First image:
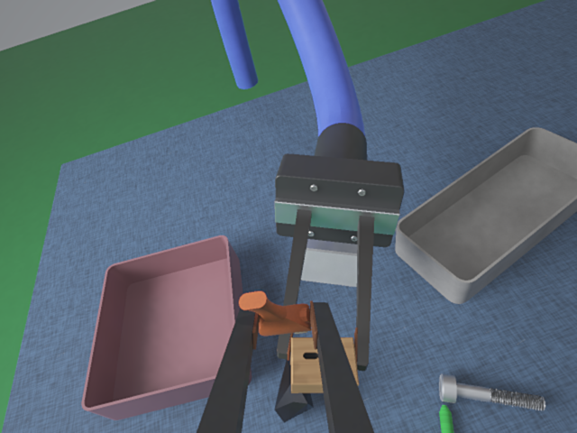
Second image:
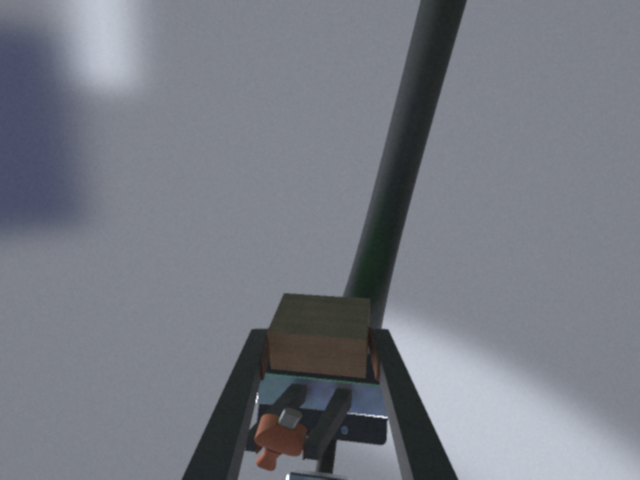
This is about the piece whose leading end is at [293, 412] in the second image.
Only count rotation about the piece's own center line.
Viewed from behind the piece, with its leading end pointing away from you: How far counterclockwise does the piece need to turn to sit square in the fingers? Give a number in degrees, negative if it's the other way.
-2
